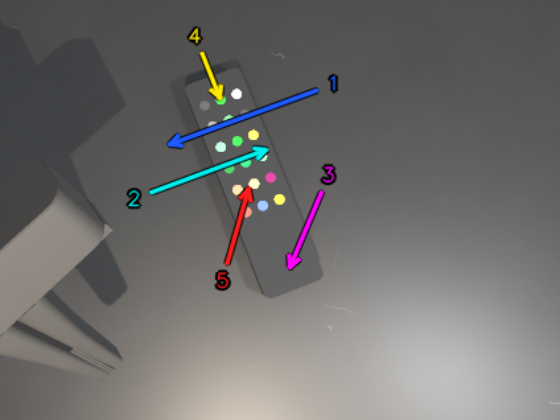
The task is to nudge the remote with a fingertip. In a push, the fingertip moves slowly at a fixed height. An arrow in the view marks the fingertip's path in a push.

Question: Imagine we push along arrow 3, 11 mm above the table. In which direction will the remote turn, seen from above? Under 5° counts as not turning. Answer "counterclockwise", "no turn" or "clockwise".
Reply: clockwise
